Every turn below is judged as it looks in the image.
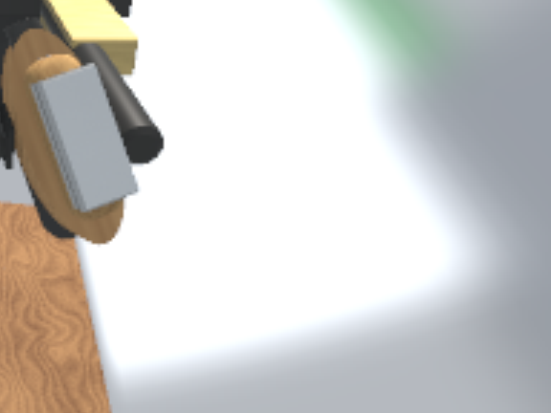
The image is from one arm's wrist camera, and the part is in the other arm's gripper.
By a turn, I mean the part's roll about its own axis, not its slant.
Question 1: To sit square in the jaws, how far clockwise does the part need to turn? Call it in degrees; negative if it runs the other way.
19.3
